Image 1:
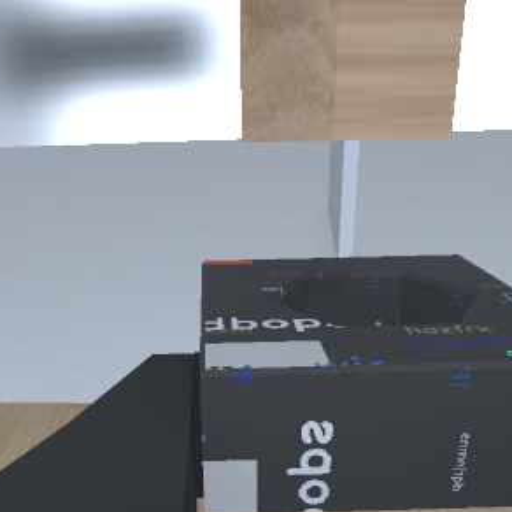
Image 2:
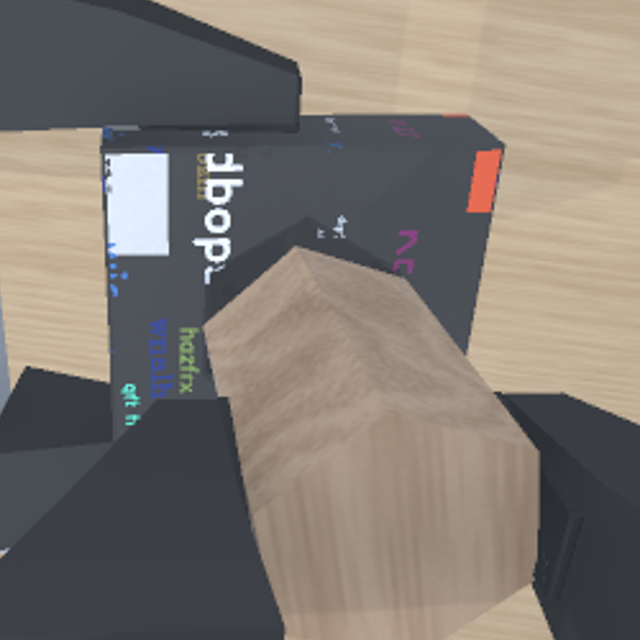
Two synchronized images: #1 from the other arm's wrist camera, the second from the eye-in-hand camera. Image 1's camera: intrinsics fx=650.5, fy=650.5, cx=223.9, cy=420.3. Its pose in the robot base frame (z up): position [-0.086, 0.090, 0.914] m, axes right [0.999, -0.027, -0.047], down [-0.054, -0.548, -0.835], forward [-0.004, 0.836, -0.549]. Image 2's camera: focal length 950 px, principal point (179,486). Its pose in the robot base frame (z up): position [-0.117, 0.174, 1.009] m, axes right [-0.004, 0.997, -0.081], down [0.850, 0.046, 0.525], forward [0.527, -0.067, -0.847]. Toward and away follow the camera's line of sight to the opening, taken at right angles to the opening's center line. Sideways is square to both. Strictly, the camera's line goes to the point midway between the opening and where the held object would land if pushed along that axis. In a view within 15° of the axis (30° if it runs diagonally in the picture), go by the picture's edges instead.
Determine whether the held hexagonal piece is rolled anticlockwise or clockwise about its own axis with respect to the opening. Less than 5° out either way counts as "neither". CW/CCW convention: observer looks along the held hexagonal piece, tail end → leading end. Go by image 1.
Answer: Anticlockwise

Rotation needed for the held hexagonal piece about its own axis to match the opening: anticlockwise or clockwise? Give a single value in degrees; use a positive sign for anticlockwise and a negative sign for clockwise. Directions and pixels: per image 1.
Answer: -12

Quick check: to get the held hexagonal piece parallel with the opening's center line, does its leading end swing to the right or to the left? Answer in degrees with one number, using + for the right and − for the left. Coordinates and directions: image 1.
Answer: -1

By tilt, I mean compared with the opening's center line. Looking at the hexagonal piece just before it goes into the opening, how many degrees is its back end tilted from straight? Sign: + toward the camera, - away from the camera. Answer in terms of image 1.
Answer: -3°

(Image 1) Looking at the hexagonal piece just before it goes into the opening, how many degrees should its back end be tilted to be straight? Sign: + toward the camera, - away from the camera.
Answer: +3°

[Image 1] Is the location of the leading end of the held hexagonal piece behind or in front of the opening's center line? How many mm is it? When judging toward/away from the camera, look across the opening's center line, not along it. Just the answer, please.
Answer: In front, 3.3 mm

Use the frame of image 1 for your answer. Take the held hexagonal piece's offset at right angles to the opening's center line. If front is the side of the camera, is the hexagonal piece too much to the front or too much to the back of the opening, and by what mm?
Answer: Too much to the front, 3.3 mm.

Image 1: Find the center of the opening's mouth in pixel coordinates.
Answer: (374,294)

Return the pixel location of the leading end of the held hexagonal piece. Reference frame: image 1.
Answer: (348,139)

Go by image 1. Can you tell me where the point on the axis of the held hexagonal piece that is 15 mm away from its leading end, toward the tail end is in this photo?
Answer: (355,6)

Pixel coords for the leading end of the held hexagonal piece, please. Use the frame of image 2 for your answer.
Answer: (311,355)

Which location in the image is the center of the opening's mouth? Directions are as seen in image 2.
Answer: (299,325)

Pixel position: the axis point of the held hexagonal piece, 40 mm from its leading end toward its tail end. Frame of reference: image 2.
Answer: (399,544)

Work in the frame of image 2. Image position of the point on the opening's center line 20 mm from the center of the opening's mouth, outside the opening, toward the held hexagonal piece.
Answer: (321,388)

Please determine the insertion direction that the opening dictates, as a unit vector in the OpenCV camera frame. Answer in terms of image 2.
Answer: [-0.04, -0.55, 0.83]

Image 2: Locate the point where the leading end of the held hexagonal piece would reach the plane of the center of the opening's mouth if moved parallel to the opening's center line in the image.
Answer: (288,290)

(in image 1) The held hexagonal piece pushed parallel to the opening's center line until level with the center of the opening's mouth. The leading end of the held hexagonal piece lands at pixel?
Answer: (339,299)
